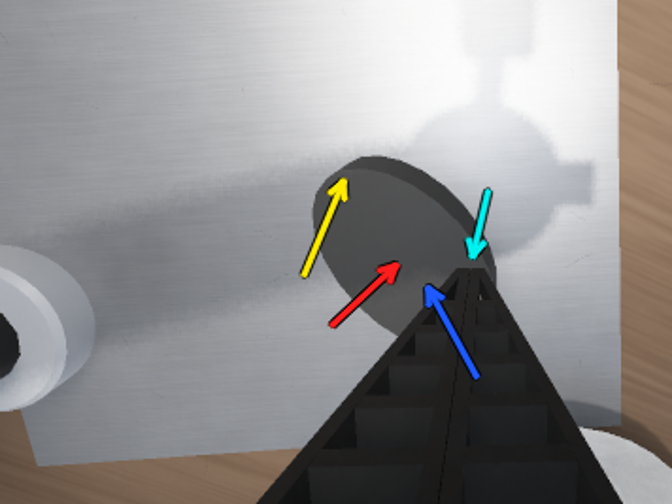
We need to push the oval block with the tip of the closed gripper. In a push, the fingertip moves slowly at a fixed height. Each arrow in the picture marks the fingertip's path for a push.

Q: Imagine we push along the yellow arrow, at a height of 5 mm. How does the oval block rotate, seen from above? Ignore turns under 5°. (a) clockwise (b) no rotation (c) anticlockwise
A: a

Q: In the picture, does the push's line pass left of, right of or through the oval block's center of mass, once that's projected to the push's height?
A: Left of it

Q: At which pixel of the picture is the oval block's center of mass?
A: (412, 252)

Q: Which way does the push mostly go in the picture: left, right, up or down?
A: up

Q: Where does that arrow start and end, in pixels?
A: From (304, 274) to (343, 181)
